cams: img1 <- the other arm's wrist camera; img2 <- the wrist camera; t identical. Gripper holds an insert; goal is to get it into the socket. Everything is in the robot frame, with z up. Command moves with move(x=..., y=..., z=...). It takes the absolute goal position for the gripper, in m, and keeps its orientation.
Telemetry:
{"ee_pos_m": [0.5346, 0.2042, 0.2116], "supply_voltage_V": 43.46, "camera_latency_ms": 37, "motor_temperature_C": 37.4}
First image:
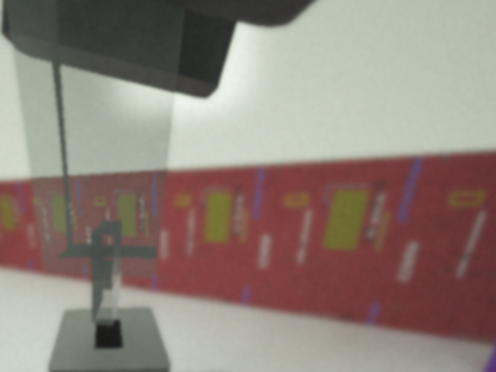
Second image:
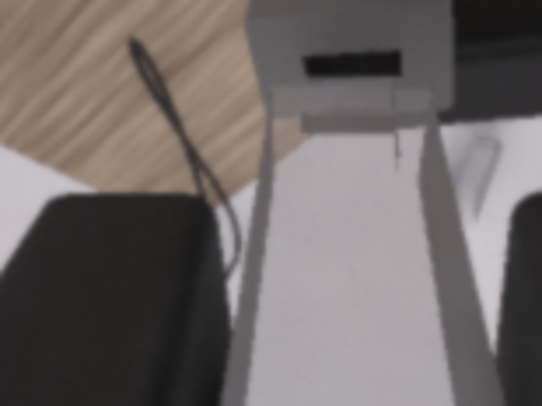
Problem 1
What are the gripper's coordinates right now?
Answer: [0.5346, 0.2042, 0.2116]
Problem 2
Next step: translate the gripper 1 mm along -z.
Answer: move(x=0.5346, y=0.2042, z=0.2106)
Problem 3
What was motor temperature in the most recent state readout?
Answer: 37.4 C
